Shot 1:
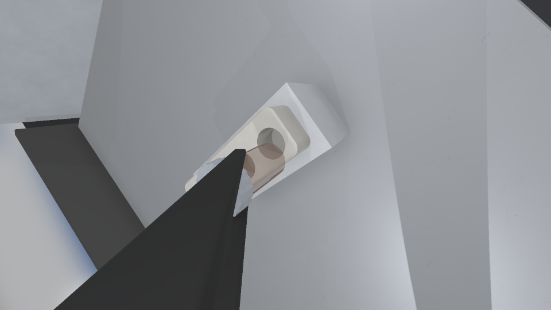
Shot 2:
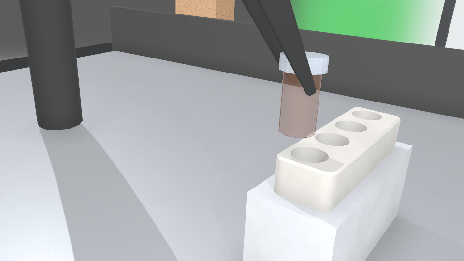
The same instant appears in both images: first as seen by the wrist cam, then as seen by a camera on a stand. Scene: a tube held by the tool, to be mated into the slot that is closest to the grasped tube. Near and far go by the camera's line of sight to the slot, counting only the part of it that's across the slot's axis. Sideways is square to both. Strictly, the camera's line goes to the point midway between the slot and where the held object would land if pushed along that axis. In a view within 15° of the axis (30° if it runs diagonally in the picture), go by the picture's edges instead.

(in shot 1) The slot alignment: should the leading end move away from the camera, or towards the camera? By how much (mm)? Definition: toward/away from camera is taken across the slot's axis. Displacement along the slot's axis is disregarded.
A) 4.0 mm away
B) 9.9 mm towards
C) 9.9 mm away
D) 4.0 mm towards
A

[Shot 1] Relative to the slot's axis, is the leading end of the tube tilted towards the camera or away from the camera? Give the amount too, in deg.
2° towards
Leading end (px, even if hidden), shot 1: (270, 159)
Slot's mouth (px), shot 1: (270, 143)
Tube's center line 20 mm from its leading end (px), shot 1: (255, 168)
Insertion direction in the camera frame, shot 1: [0.48, -0.25, 0.84]
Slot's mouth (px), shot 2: (309, 154)
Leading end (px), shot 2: (296, 132)
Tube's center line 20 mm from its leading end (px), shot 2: (299, 105)
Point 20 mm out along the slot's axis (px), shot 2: (313, 129)
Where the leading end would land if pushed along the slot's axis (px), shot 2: (294, 150)
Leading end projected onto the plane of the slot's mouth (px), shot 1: (279, 154)
